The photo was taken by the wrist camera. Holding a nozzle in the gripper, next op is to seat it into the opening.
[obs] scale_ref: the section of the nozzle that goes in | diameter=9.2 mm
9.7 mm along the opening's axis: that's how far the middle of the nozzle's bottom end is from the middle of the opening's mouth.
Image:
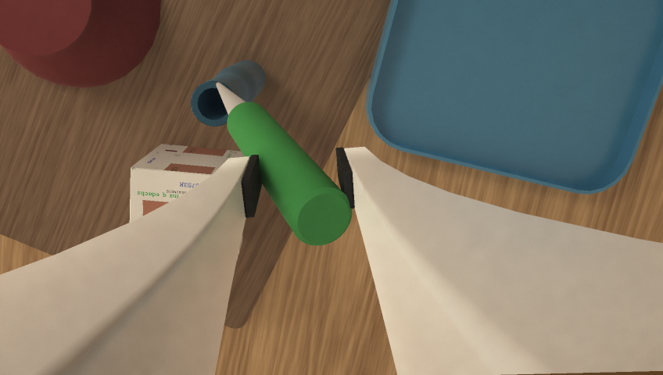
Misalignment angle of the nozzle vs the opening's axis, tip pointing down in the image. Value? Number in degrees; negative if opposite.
-8
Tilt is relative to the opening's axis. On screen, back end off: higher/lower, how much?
Lower, 8°
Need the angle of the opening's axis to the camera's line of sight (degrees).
11
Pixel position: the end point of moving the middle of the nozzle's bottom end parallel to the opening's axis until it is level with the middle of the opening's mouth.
[221, 82]
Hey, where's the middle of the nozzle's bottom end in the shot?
[218, 84]
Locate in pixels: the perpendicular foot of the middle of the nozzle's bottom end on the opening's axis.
[210, 106]
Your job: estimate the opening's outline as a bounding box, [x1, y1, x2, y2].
[197, 88, 229, 119]
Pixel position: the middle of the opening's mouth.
[213, 104]
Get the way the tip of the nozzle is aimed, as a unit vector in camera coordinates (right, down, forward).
[-0.35, -0.38, 0.86]
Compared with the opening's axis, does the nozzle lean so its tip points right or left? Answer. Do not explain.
left
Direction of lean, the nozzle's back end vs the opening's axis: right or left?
right
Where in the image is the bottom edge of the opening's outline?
[214, 120]
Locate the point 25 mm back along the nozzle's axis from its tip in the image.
[230, 100]
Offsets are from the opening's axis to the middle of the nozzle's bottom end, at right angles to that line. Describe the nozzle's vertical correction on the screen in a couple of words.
Move it down
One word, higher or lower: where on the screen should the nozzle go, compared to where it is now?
lower
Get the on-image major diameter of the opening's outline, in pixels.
33
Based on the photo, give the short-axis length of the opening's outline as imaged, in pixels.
31
